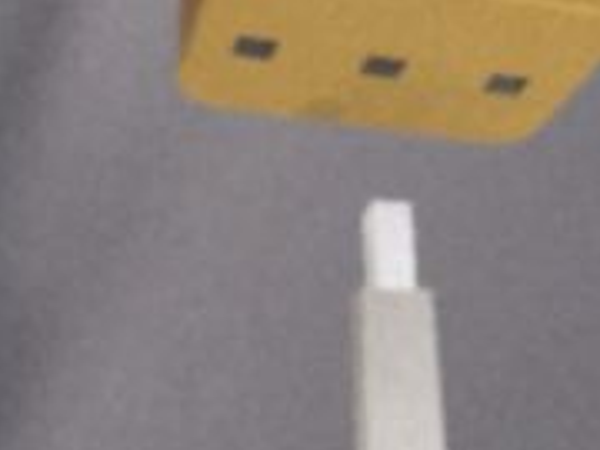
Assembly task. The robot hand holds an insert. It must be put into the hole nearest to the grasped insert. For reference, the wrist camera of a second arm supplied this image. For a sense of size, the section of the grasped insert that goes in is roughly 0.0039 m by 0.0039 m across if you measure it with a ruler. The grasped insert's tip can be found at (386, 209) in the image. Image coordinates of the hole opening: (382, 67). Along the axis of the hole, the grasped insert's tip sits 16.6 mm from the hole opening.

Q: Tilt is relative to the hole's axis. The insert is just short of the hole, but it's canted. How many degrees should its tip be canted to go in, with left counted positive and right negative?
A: -4°
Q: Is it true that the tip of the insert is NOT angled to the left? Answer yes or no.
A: no
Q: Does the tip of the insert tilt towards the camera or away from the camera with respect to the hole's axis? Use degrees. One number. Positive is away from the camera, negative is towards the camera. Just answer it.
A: 0
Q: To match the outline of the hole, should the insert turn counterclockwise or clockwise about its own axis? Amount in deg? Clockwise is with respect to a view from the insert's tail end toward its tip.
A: Can't tell exactly from this view: probably between 11 deg clockwise and 31 deg counterclockwise. A closer look or another angle would help.
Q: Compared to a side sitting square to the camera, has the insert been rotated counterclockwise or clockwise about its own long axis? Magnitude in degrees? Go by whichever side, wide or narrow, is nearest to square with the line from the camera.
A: Hard to tell from this view: somewhere between 35 deg clockwise and 7 deg counterclockwise. A closer look or another angle would help.
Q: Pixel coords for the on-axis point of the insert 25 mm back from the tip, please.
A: (399, 439)
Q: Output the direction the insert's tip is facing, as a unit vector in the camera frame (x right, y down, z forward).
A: [-0.05, -0.99, 0.13]
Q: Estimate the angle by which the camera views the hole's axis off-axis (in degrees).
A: 63 deg
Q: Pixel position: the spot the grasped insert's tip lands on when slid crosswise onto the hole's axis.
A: (380, 213)
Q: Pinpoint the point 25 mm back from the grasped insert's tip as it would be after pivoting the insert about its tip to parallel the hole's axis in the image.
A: (382, 439)
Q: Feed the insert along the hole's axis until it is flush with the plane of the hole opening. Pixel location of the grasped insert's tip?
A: (388, 61)
